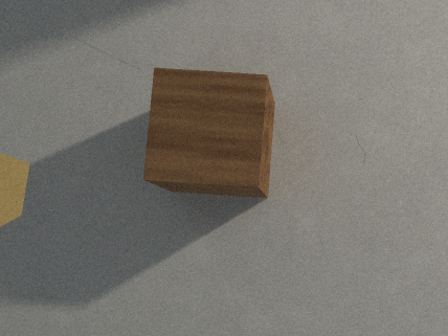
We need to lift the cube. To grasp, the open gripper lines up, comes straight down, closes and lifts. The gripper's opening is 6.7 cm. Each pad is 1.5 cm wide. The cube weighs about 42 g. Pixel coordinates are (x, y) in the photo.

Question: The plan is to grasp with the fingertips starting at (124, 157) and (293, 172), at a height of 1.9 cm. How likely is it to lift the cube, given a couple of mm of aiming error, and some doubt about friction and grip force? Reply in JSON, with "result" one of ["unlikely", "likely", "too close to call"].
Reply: {"result": "likely"}
